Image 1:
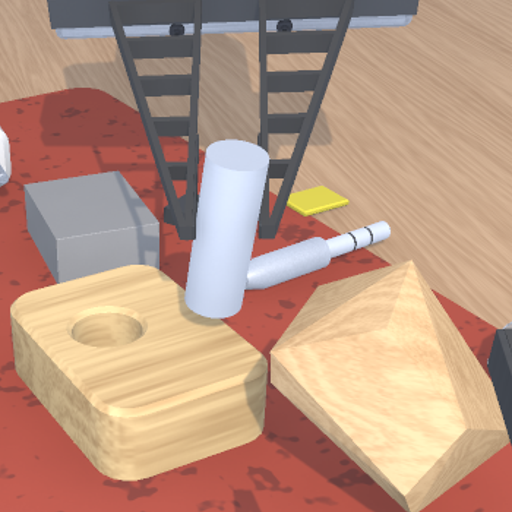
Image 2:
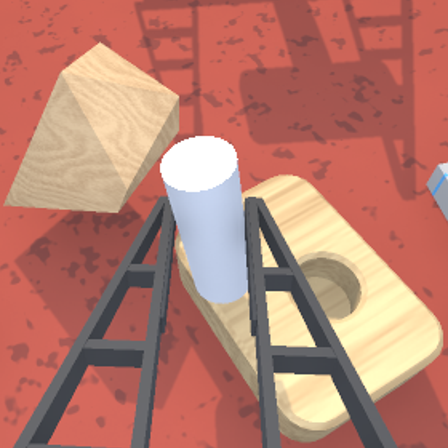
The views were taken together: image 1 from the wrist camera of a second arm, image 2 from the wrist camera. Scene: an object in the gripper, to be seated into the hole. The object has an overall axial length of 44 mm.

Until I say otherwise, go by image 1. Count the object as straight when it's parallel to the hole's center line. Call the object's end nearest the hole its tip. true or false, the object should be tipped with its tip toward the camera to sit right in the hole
true
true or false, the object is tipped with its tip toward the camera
false
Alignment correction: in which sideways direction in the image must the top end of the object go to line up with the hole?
Left
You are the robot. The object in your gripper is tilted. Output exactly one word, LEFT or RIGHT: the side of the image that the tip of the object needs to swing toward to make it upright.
RIGHT
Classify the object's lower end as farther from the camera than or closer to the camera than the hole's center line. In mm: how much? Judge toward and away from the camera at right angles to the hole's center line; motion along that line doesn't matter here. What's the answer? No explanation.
Closer, 0.1 mm
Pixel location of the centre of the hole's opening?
(107, 326)
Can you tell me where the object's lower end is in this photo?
(213, 300)
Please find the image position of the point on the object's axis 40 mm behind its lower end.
(235, 169)
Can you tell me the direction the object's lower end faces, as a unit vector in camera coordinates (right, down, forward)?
[-0.07, 0.74, 0.67]
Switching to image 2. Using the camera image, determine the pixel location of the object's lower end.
(223, 278)
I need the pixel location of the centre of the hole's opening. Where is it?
(326, 286)
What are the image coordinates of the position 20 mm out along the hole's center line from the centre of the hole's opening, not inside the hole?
(341, 251)
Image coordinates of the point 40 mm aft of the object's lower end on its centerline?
(201, 176)
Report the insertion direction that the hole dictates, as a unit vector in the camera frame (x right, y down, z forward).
[0.08, 0.51, 0.86]
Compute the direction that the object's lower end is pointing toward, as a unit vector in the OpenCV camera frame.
[0.19, 0.60, 0.78]
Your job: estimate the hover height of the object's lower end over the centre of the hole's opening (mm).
7.7 mm
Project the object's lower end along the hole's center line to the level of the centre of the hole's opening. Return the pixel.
(222, 290)
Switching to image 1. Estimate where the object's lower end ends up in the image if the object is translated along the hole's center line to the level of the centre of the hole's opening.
(212, 325)
